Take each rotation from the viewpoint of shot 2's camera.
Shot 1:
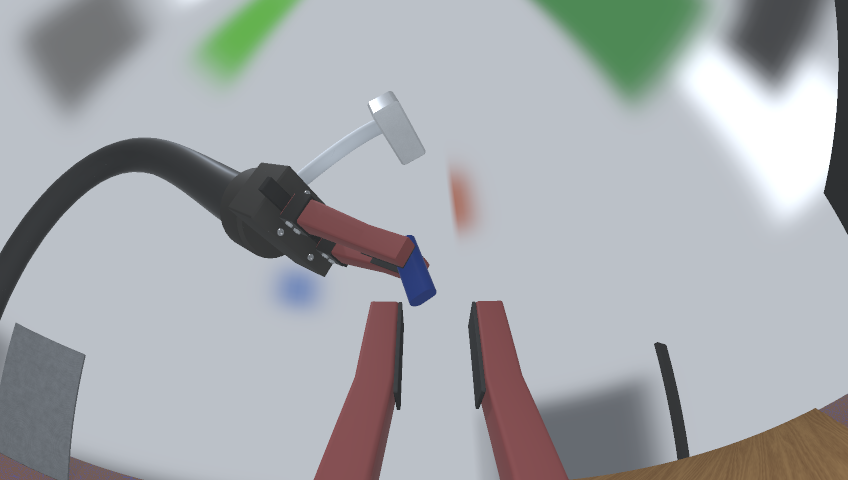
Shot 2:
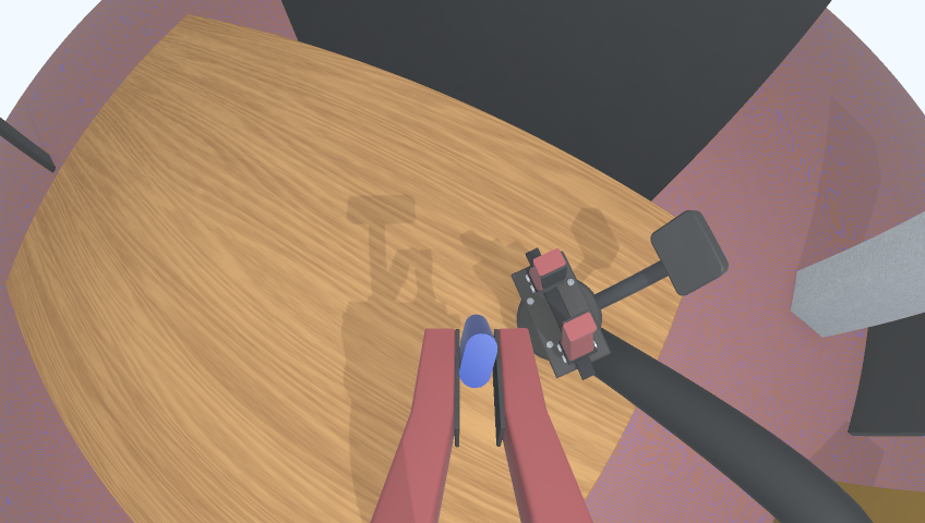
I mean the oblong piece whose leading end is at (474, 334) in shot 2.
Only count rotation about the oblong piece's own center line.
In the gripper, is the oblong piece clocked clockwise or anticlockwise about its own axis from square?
clockwise
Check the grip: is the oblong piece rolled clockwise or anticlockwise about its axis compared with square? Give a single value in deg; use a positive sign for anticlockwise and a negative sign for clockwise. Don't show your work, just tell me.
-14
